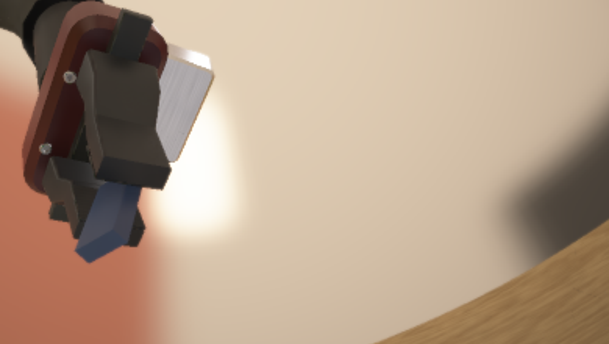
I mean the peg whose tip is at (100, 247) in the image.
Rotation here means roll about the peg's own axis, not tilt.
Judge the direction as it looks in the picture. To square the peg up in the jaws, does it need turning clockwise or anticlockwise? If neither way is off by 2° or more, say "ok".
anticlockwise
